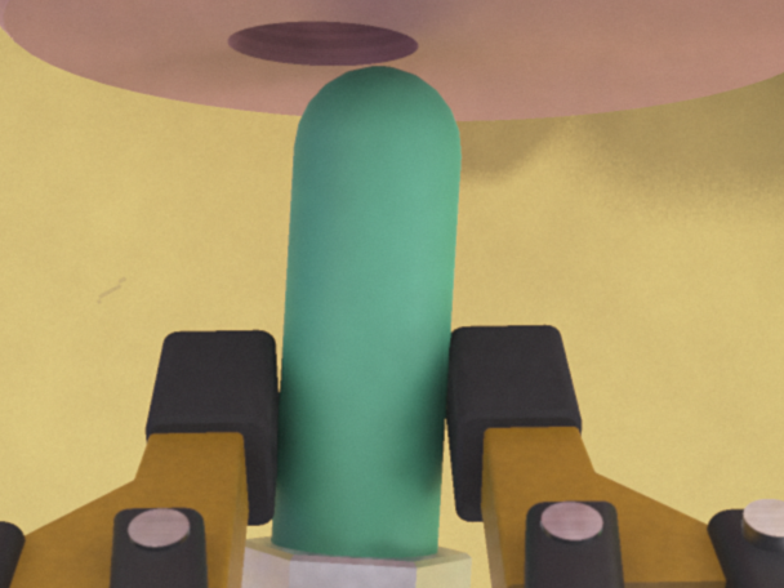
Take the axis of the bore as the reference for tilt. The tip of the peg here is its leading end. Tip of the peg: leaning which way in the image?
Right
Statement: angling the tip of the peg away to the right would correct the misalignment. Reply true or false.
false
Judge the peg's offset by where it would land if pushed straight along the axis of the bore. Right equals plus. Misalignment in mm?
5.6 mm
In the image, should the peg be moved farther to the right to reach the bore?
No
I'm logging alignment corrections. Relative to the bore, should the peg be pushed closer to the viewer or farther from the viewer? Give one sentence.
It should be pushed closer to the viewer.
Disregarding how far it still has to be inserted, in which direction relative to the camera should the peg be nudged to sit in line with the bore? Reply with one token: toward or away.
toward
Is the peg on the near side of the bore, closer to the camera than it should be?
No
